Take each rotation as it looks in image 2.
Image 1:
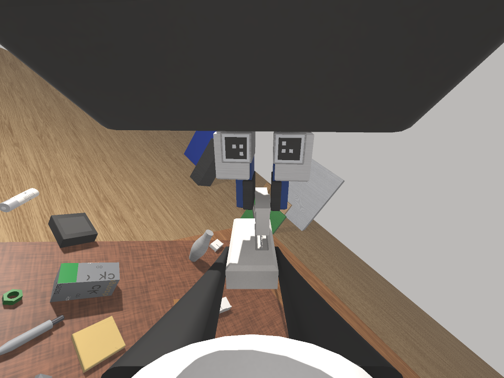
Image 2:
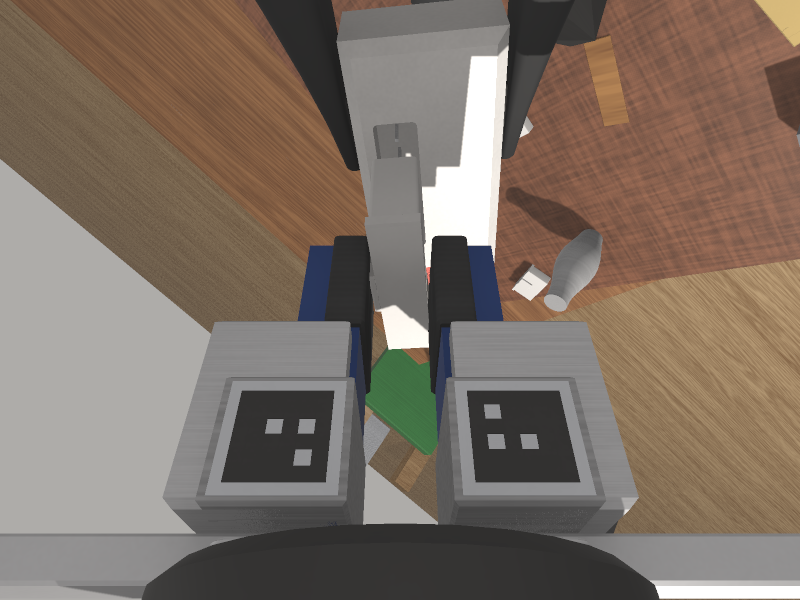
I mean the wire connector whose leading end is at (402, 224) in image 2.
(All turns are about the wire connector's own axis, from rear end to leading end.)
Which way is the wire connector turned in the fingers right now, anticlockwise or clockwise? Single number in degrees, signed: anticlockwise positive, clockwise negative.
+5
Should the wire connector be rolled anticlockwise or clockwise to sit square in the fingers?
clockwise
